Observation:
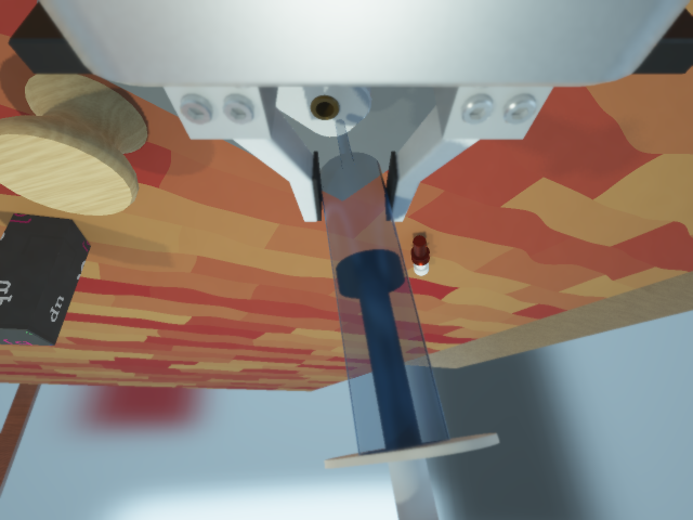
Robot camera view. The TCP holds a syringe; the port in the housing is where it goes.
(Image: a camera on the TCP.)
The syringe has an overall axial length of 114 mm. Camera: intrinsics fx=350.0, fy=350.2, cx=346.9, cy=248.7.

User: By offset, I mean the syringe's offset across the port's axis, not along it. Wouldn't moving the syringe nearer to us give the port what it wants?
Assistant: Yes
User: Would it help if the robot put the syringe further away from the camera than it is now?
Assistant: No
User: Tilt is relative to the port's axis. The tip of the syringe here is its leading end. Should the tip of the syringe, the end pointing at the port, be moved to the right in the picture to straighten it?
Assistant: Yes
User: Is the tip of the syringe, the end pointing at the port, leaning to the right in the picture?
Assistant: No
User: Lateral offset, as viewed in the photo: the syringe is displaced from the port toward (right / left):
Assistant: Right
